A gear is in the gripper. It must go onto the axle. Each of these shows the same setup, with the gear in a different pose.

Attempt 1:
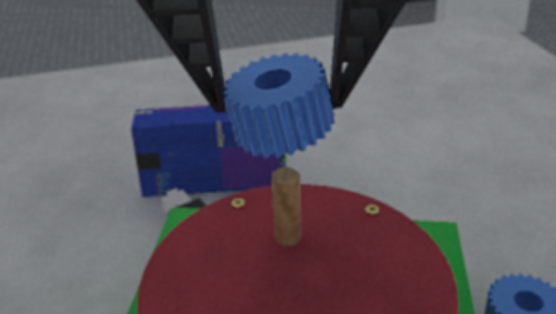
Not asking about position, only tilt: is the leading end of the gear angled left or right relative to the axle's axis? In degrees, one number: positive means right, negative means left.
11
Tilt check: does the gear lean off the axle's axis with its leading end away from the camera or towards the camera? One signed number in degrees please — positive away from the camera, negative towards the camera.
3

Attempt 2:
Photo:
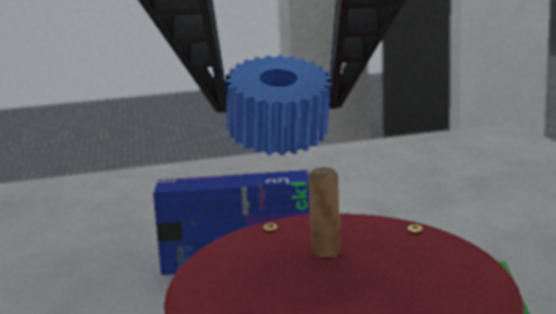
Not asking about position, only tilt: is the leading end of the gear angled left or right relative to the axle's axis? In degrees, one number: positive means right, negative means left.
-4
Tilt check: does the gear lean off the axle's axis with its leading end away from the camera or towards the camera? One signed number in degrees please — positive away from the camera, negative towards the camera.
17

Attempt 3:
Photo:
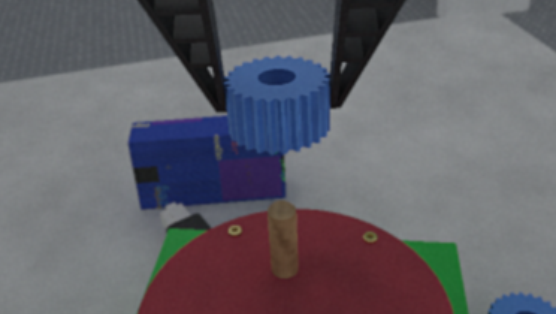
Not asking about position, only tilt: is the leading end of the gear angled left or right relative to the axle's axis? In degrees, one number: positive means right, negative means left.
0
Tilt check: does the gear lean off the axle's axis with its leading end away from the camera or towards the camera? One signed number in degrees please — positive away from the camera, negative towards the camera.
-3

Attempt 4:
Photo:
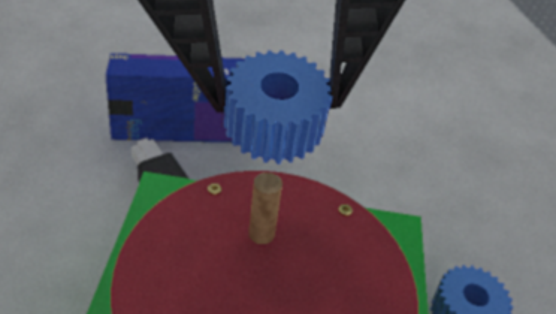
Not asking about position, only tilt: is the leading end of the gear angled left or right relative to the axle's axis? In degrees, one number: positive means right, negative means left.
-1
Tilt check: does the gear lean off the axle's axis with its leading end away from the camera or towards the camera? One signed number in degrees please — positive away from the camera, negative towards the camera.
8

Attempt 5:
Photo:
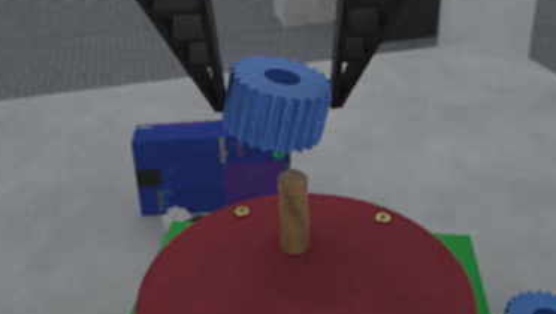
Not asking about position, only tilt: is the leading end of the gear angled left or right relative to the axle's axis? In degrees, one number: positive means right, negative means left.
-13
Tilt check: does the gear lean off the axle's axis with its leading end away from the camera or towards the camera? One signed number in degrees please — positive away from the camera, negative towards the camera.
0

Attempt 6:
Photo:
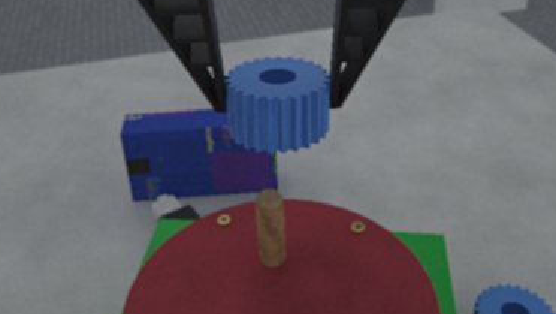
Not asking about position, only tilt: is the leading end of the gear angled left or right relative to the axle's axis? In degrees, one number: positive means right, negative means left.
-1
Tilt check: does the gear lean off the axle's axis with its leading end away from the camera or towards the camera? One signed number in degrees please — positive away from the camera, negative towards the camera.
-4

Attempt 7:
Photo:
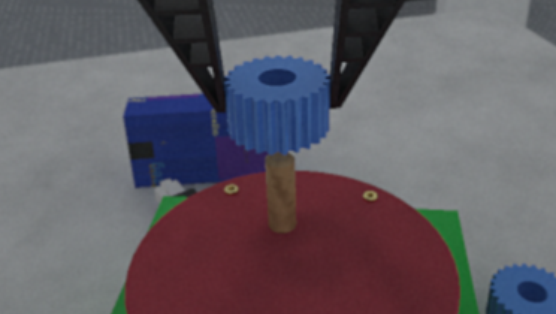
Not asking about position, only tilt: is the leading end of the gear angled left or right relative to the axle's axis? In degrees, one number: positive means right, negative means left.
0
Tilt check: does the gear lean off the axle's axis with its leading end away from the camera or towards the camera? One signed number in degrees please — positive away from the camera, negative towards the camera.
0

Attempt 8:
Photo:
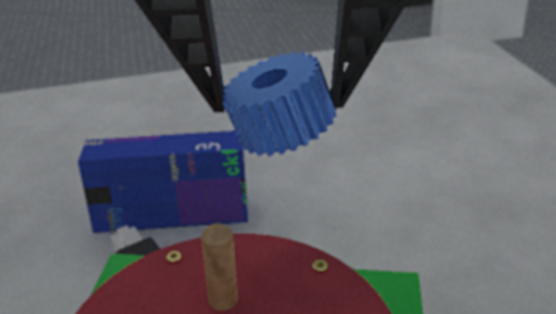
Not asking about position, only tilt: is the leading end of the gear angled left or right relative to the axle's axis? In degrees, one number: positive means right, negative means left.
18
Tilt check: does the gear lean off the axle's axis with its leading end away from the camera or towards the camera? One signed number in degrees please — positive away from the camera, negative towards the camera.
-2
